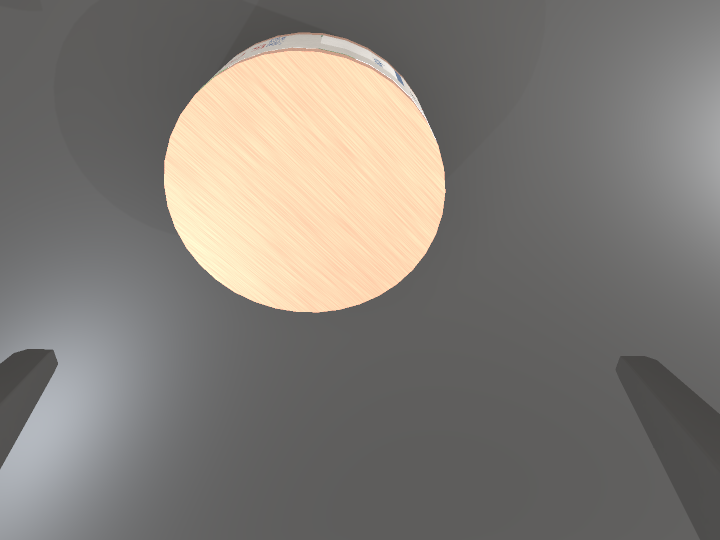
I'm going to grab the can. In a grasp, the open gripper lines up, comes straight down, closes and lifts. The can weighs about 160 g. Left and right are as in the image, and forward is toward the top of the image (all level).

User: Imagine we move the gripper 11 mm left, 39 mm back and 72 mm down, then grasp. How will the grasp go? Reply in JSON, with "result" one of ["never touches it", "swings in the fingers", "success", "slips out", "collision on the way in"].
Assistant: {"result": "never touches it"}

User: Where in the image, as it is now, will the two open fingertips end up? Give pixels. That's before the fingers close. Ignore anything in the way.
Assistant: (160, 304) and (460, 308)

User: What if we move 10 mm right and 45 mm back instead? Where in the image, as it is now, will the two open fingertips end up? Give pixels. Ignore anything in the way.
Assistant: (166, 518) and (613, 518)

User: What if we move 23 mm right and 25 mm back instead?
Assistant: (211, 454) and (699, 456)

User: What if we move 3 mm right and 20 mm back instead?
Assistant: (104, 437) and (609, 440)

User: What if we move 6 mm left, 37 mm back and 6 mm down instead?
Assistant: (90, 471) and (535, 473)
